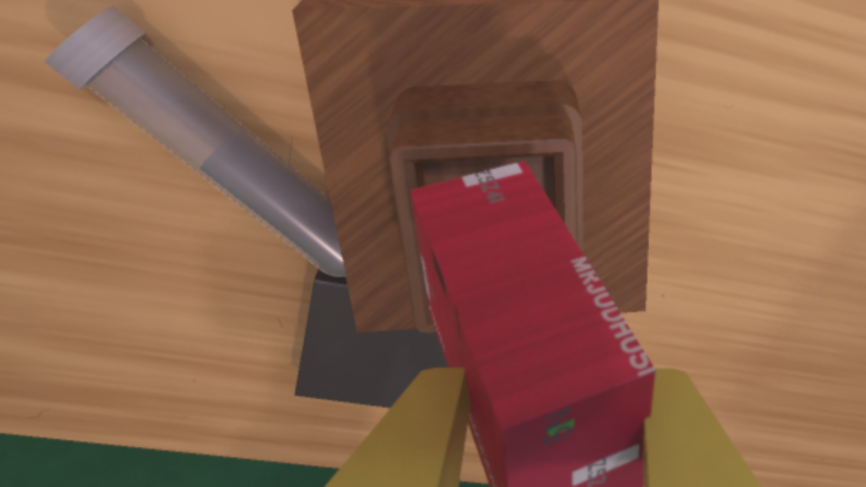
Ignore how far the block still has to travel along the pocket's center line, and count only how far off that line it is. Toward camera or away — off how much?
11.5 mm toward the camera.
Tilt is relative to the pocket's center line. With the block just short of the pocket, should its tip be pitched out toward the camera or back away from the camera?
Back away from the camera
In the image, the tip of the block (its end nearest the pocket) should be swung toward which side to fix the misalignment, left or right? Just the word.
right
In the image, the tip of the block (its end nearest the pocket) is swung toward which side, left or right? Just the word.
left
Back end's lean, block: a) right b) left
a
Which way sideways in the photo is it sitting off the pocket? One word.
left
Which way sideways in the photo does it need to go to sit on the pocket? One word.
right
